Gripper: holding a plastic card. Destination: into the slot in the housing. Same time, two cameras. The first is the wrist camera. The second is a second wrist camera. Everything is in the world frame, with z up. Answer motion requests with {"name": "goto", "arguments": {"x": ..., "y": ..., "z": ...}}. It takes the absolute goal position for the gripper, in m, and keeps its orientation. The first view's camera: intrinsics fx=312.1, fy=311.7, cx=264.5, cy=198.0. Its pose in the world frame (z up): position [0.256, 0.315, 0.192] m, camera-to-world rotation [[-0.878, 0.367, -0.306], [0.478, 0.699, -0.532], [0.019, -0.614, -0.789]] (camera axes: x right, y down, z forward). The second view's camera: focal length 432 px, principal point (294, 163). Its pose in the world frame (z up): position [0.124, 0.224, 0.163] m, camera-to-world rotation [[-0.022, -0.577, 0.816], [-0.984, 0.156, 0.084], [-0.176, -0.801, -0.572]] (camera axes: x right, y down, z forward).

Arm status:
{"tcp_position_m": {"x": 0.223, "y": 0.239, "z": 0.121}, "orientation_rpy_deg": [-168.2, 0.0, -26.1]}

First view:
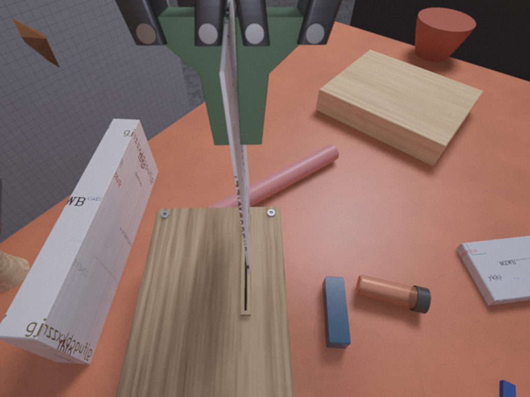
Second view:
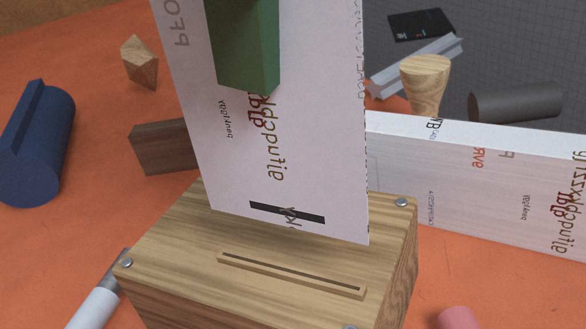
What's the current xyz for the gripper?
{"x": 0.223, "y": 0.239, "z": 0.121}
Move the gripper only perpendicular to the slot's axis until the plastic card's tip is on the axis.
{"name": "goto", "arguments": {"x": 0.227, "y": 0.243, "z": 0.121}}
